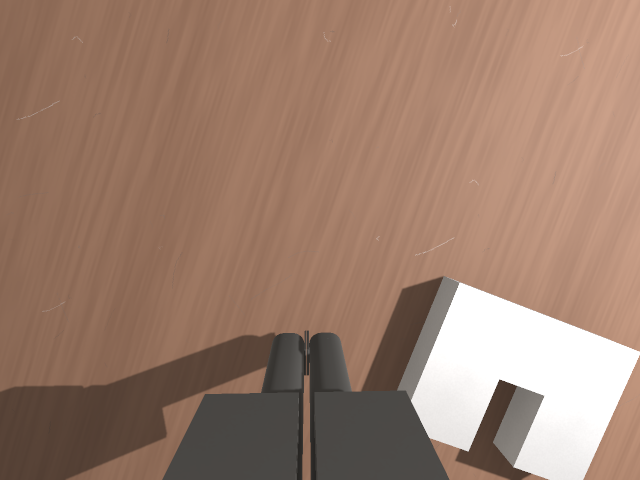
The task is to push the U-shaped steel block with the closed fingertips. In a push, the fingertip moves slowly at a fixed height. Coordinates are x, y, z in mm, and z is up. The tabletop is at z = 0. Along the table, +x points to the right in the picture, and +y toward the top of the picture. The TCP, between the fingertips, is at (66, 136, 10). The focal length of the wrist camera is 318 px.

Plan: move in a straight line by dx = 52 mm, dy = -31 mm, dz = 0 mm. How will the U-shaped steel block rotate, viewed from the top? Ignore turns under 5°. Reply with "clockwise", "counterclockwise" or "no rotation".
counterclockwise

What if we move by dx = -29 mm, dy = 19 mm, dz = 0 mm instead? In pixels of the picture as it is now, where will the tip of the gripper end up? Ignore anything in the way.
(231, 295)

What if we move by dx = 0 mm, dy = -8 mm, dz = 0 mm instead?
(306, 362)
